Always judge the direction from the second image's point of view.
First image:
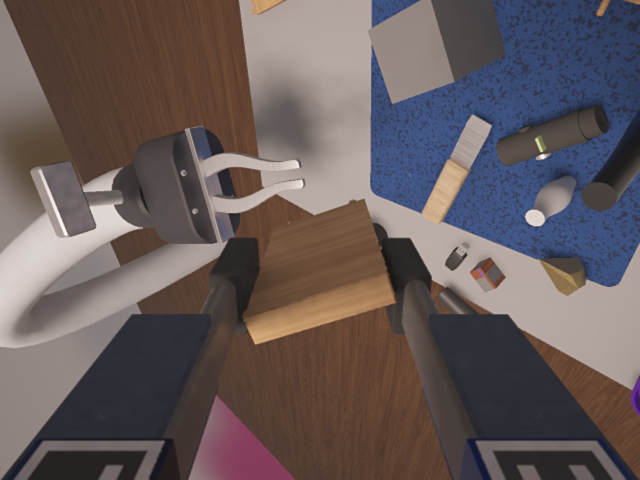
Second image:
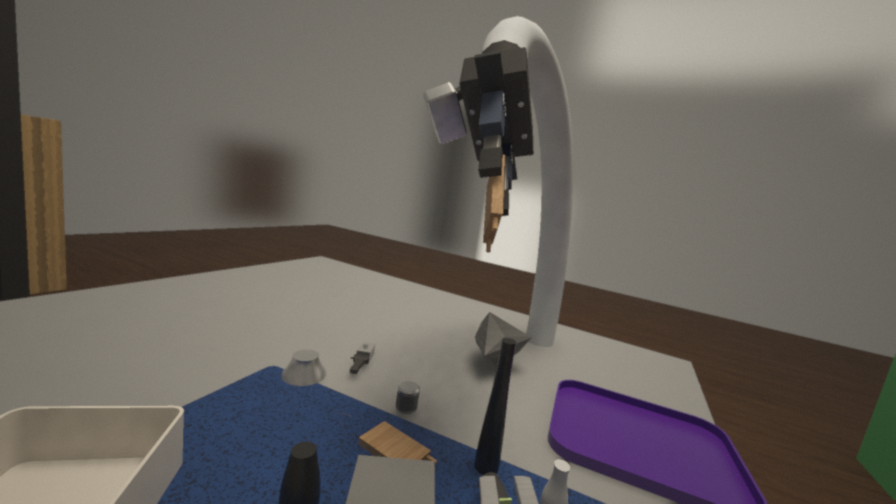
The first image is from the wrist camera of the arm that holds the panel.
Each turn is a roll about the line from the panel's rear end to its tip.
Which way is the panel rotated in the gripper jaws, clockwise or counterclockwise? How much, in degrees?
clockwise, 19.7°
